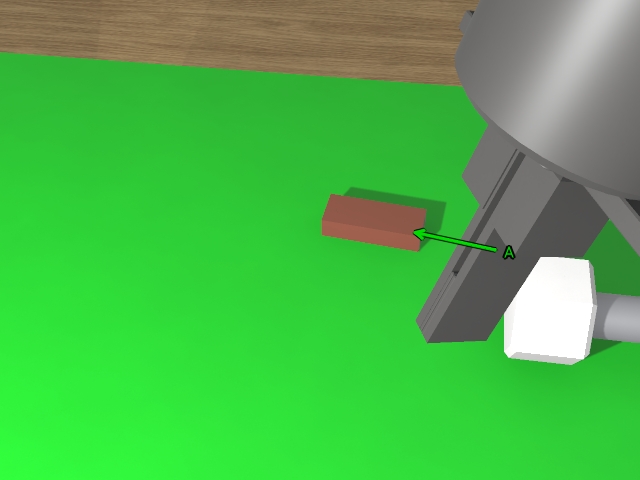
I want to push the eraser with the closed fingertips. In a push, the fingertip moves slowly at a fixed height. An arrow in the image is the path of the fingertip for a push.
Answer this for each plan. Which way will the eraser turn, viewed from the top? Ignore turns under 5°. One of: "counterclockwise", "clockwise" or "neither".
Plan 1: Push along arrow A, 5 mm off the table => neither
